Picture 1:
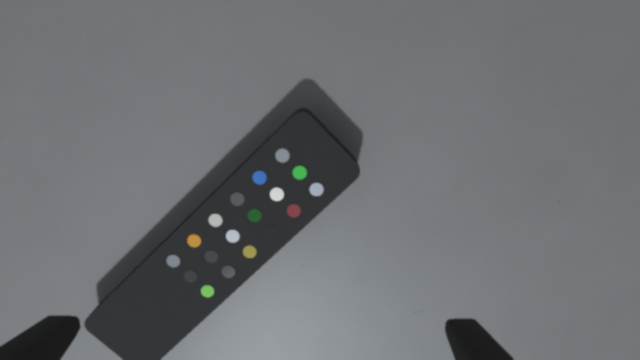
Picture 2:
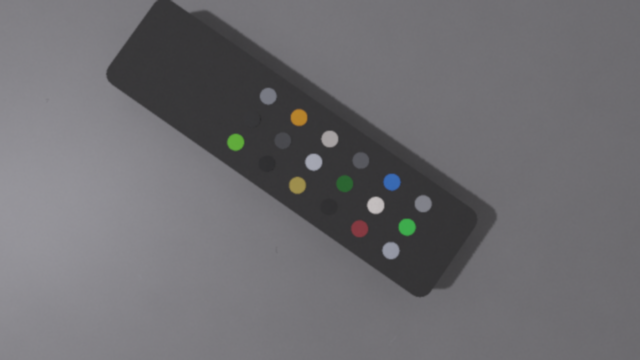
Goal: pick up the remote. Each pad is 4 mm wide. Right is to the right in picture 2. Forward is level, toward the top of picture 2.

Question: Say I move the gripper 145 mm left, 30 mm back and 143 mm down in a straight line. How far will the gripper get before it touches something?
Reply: All the way
